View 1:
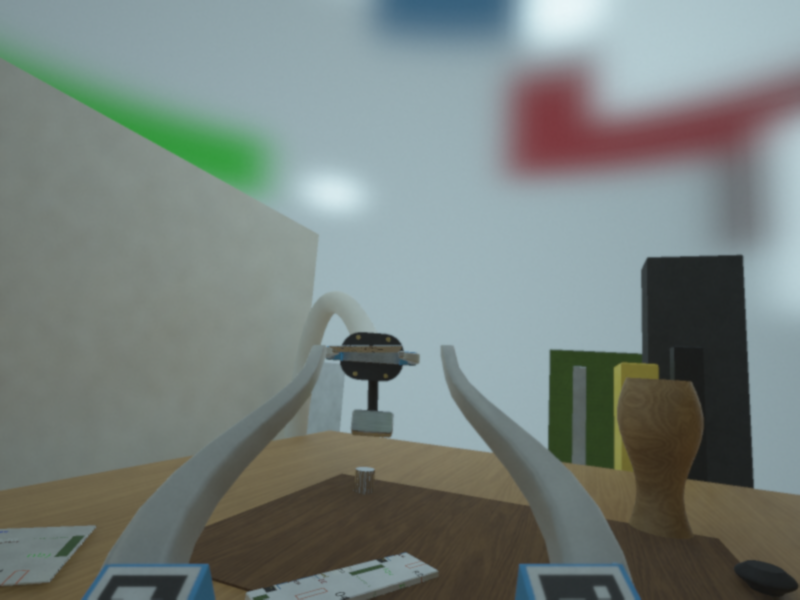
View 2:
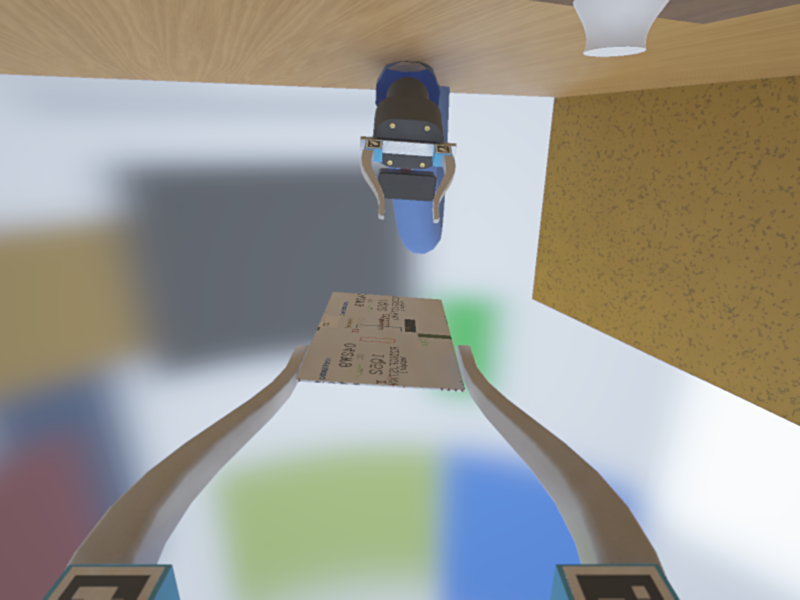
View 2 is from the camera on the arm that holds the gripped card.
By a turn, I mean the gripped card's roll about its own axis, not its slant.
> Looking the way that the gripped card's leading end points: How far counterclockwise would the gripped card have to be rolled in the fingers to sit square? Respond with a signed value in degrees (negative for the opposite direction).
4
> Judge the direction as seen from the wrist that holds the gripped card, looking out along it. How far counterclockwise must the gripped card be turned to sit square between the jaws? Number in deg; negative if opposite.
4
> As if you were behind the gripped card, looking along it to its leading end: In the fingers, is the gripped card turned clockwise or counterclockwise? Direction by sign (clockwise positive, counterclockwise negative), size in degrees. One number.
4
